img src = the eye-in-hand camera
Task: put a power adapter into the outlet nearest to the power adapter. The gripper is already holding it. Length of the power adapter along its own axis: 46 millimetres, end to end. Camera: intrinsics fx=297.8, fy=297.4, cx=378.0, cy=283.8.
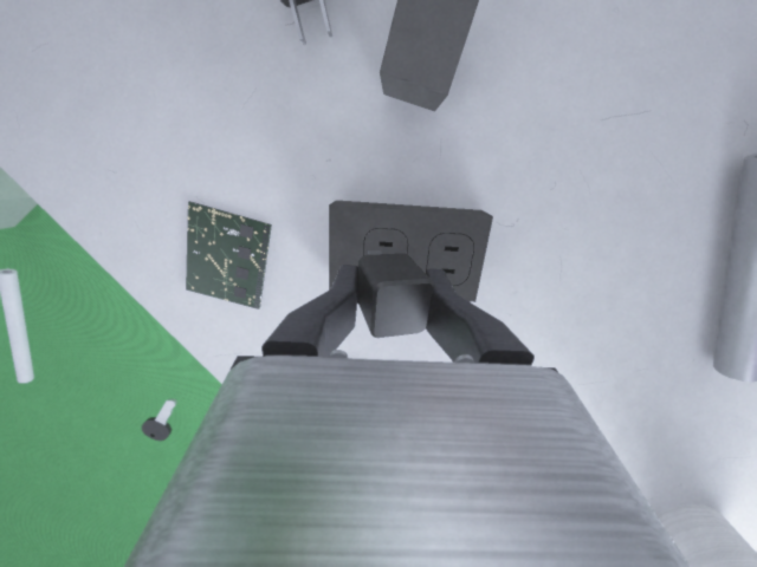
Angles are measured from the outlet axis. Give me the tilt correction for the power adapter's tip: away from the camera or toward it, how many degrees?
Away from the camera, 3°
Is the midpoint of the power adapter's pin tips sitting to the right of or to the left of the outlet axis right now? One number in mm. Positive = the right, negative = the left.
-6
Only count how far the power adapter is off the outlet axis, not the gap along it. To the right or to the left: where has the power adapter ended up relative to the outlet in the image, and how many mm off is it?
To the left, 6 mm
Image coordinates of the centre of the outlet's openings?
(385, 255)
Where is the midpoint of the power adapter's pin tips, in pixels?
(372, 263)
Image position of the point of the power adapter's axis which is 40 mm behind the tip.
(398, 303)
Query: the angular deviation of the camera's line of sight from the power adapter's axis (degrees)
29°
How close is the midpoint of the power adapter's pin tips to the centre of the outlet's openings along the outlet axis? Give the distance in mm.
10 mm
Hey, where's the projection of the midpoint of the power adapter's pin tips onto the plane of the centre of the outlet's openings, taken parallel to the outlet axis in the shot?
(374, 257)
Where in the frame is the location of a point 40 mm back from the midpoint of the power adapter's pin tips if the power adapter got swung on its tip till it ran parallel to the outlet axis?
(365, 295)
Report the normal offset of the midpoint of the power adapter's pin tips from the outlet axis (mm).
6 mm
